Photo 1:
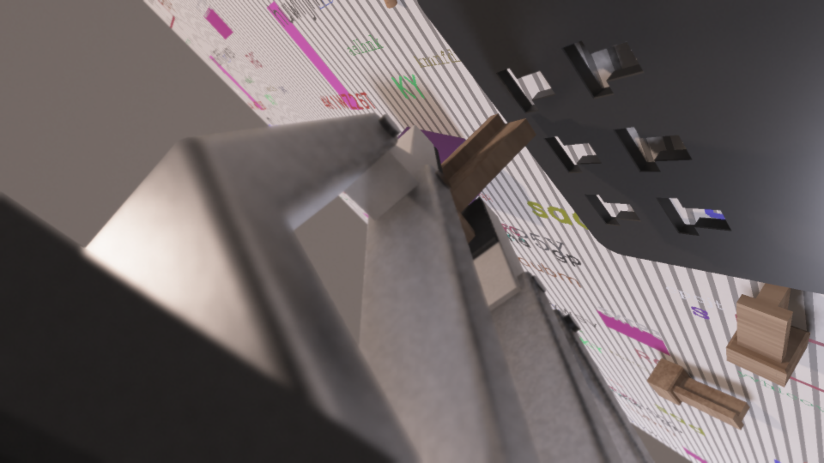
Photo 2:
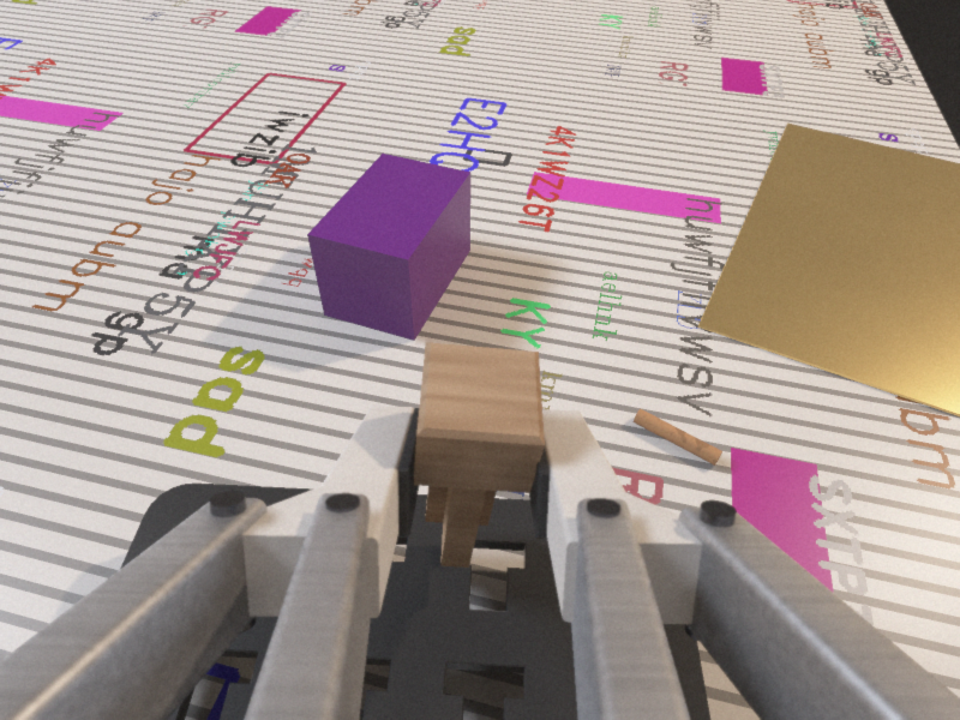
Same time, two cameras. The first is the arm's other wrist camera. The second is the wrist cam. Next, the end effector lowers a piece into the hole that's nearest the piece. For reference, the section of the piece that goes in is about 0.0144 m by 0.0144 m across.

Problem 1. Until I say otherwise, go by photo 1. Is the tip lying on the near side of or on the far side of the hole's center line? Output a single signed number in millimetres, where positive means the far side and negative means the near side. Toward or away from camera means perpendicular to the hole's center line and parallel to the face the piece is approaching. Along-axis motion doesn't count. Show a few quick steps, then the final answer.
Photo 1: tip at (516, 129), hole at (528, 88)
Photo 2: tip at (456, 536), hole at (489, 574)
Let g be the gap along the axis, d the offset away from photo 1's camera, and s the offset to the right in photo 1
s ≈ 5.4 mm
In photo 1 it looks 11.4 mm out along the axis: 0.82 g + 0.57 d - 0.01 s = 11.4
In photo 2 it looks 7.6 mm out along the axis: 0.43 g + 0.82 d - 0.38 s = 7.6
Solving: g = 9.1 mm, d = 7.0 mm
So: 7.0
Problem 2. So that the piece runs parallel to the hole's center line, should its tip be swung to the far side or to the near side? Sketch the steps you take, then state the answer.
Tip at (516, 129)
30 mm back along its center line: (454, 192)
If it were straight, that would be at (458, 199)
The difference has a component of 1.6 px to the near side
At about 1.06 px/mm, that's 1.6 / 1.06 = 1.5 mm
Its tail end leans asin(1.5 / 30) = 3° that way, so its tip points to the far side
So: near side
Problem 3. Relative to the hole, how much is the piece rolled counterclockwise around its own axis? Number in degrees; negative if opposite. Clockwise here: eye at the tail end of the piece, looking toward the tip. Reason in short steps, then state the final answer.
Across its tip, its midline runs from (504, 111) to (528, 147)
Matched to the hole, that would run from (504, 111) to (527, 147)
So it's rolled about 2° counterclockwise
So: 2
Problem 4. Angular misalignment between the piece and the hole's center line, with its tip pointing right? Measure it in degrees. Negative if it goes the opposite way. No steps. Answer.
5
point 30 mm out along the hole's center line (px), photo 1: (468, 159)
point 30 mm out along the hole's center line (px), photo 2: (493, 505)
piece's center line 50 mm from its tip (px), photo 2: (480, 396)
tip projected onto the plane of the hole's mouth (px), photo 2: (456, 554)
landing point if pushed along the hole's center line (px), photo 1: (532, 110)
